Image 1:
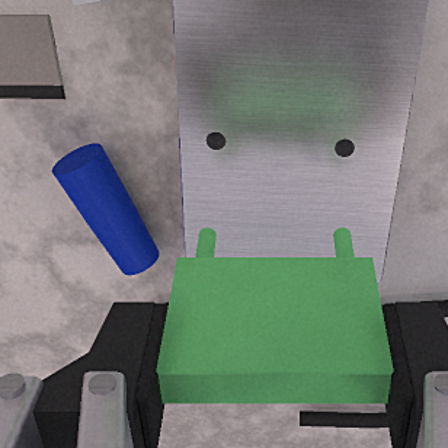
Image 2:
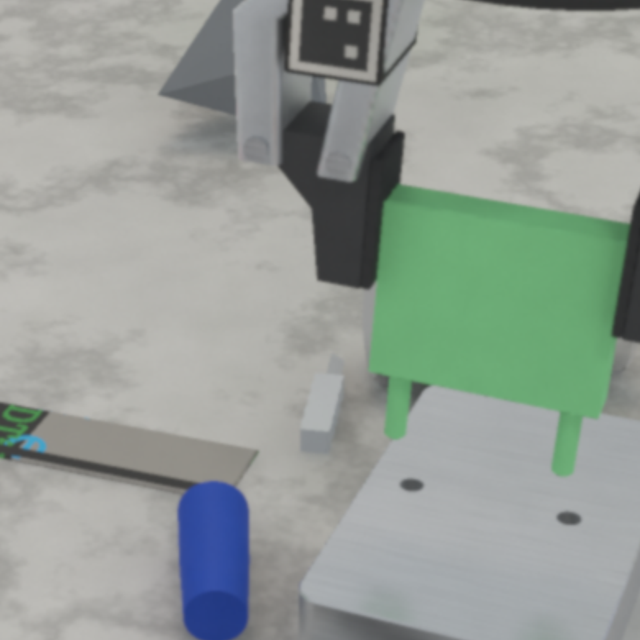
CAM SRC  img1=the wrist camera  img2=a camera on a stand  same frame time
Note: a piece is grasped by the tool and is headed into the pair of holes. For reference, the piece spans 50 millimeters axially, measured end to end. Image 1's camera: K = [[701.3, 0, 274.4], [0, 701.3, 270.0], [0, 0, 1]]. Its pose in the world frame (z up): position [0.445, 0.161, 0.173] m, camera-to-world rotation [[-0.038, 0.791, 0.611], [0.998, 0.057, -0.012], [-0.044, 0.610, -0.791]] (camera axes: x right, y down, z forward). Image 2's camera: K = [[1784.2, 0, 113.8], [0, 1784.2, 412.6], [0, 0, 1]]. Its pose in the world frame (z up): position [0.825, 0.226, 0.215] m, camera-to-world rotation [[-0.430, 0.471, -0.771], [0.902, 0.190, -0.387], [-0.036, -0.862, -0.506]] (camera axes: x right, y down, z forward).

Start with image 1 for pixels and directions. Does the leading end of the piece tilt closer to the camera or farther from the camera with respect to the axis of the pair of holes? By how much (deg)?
0°
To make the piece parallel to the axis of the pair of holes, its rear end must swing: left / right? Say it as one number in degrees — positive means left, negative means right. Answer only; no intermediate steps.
3
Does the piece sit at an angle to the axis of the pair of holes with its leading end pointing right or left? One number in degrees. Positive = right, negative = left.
-3
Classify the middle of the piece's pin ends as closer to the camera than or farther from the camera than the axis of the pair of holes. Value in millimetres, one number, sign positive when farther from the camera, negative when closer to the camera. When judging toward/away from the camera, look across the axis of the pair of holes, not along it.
13.6
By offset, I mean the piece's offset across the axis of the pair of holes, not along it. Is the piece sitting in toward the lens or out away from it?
out
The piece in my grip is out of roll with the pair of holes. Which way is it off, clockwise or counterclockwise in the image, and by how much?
Counterclockwise, by 2°.
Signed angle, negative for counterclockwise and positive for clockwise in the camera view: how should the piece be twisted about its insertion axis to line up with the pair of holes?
2°
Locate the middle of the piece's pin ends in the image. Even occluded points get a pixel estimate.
(274, 233)
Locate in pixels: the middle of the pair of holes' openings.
(280, 144)
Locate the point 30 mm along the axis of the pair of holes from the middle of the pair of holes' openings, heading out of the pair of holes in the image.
(274, 209)
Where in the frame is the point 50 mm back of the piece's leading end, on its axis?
(274, 388)
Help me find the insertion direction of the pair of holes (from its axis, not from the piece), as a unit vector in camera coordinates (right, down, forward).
[0.04, -0.61, 0.79]
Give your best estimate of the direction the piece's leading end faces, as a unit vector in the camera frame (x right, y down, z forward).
[0.00, -0.61, 0.79]
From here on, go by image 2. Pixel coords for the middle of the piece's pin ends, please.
(477, 453)
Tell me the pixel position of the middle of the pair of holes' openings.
(489, 501)
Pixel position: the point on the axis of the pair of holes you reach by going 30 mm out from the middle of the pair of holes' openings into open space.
(500, 370)
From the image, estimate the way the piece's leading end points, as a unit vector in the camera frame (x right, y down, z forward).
[-0.01, 0.85, 0.52]
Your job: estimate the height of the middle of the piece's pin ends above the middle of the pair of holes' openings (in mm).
19.1 mm
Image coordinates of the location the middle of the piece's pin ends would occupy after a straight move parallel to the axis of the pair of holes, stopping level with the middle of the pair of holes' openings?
(470, 537)
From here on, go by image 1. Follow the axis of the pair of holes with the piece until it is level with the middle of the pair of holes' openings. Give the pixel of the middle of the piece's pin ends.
(278, 191)
